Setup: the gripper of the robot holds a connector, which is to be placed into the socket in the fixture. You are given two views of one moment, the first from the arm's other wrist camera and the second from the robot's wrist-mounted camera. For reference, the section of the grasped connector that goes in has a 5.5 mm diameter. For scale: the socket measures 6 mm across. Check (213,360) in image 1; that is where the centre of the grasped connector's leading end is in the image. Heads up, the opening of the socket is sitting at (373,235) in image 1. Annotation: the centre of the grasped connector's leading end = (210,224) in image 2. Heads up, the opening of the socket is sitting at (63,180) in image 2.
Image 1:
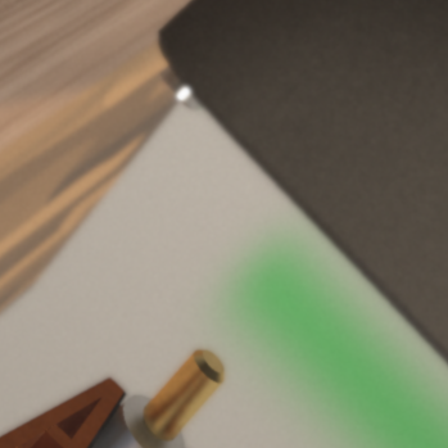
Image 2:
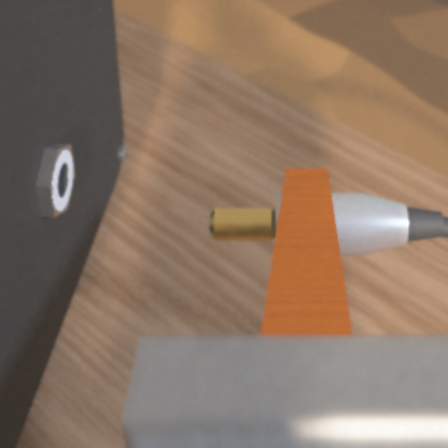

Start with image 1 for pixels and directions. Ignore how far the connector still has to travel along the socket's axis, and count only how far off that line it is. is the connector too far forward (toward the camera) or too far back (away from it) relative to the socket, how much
too far forward, 5 mm
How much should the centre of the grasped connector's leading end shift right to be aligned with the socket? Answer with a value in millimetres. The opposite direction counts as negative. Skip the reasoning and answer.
3
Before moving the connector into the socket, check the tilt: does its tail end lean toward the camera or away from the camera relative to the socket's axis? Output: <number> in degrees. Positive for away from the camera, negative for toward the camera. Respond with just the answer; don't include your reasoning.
2.4
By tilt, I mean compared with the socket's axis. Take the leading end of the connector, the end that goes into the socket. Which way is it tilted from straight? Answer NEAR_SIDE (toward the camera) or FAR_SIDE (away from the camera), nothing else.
NEAR_SIDE
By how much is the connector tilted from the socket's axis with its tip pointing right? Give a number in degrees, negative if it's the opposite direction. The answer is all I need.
-3.2
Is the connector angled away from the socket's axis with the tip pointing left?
Yes
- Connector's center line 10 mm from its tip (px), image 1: (160,421)
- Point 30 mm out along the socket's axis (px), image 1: (213,398)
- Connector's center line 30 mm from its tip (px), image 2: (391,224)
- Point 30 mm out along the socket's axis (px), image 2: (241,192)
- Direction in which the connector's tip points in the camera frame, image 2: [-1.00, 0.00, 0.00]
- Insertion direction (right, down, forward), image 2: [-1.00, -0.07, -0.01]
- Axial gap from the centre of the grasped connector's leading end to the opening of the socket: 25 mm
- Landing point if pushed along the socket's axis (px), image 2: (58,214)
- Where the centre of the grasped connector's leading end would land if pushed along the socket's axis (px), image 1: (353,218)
